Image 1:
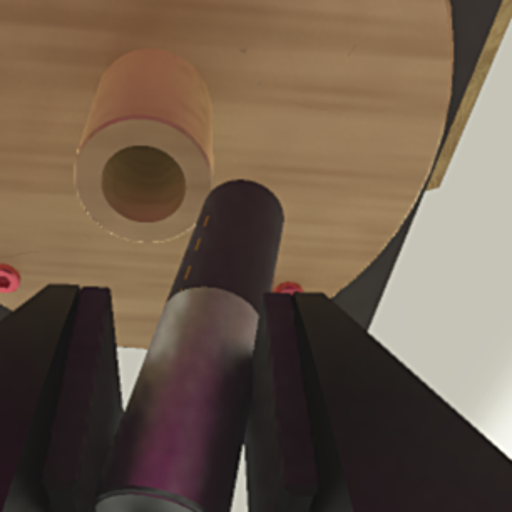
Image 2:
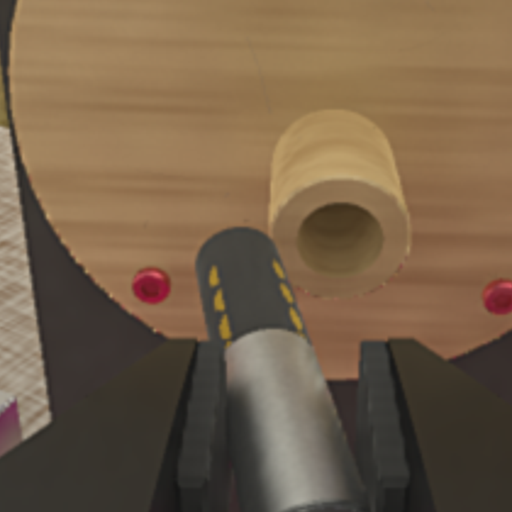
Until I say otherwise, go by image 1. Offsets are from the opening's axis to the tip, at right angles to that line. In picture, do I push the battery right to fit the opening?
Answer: No
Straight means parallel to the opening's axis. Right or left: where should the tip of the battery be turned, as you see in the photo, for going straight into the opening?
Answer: left
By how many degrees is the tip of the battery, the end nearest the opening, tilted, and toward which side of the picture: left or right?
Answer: 11° to the right
